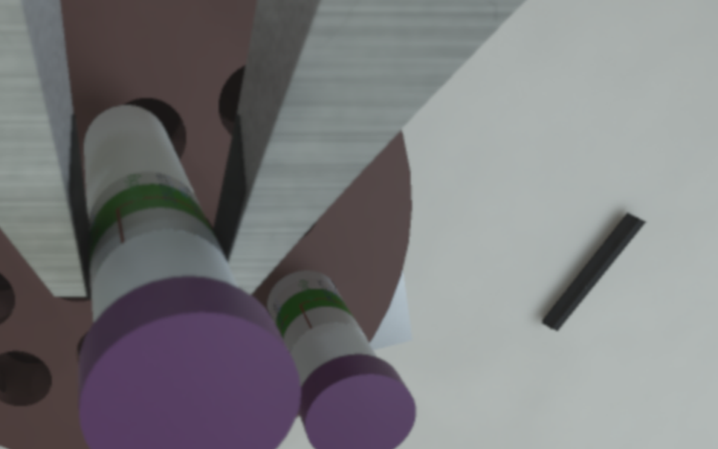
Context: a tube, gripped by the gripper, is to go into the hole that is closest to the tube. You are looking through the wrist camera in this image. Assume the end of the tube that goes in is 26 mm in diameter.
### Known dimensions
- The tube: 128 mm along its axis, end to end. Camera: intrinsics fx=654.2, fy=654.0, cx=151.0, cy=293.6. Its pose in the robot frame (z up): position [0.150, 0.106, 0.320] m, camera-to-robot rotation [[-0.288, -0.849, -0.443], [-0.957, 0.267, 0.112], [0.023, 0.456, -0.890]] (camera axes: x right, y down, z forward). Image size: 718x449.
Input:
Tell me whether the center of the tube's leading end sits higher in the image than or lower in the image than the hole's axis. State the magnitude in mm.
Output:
1.2 mm higher
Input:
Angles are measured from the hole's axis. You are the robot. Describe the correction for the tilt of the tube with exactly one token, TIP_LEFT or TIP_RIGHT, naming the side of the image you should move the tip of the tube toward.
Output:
TIP_RIGHT
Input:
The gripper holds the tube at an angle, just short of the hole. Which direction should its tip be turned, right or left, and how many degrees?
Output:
Right, 5 degrees
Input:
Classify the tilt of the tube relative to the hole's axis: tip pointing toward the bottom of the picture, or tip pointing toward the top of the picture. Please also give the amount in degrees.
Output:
2° up
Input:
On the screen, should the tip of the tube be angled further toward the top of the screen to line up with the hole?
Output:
No
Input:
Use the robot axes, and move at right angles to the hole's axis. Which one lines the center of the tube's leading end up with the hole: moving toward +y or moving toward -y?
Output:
-y
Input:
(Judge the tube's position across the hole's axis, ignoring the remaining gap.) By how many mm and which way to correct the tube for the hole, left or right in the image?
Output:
6.6 mm right
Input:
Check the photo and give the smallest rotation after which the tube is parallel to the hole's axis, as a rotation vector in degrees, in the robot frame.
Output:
[-4, 3, 0]
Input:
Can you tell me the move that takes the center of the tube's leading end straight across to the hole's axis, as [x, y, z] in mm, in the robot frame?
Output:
[-3.1, -6.0, 0.0]
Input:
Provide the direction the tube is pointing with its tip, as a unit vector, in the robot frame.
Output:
[0.05, 0.07, -1.00]
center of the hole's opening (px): [146, 138]
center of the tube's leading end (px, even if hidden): [126, 147]
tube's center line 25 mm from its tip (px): [132, 172]
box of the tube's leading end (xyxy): [88, 109, 163, 183]
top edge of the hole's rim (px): [146, 97]
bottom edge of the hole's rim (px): [146, 177]
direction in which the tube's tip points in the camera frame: [-0.11, -0.48, 0.87]
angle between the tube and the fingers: 54°
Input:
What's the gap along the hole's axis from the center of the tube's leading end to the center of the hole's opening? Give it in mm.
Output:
Hard to tell when looking along the axis: roughly 7 to 30 mm. A look from the side would settle it.
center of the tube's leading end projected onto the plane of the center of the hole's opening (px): [126, 135]
